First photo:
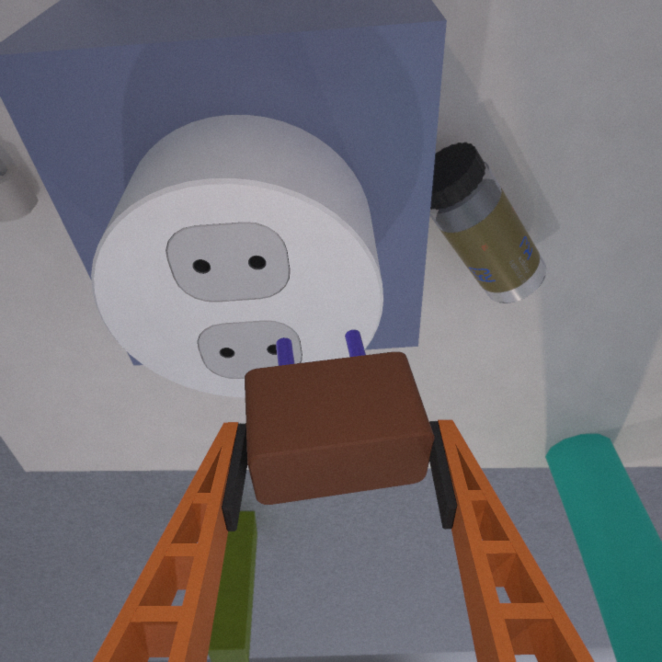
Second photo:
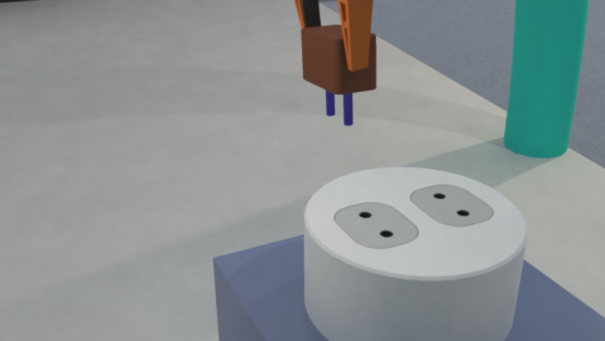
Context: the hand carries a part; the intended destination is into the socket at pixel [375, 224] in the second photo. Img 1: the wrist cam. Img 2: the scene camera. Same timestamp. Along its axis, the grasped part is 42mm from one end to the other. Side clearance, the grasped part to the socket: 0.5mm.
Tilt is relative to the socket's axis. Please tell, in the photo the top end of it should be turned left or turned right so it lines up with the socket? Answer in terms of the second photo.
right
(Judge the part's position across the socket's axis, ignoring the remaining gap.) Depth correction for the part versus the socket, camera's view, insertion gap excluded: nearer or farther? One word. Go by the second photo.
nearer
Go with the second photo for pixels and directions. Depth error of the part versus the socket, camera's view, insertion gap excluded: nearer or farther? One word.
farther
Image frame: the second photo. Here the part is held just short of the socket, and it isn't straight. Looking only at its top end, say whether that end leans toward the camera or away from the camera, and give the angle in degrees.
Away from the camera, 6°
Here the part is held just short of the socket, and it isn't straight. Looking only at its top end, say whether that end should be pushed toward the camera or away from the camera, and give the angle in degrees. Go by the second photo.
Toward the camera, 6°
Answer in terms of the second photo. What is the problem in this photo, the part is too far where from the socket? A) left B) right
A
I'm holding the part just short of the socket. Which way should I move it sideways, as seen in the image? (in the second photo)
Right.
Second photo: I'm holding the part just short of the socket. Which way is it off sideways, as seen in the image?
Left.
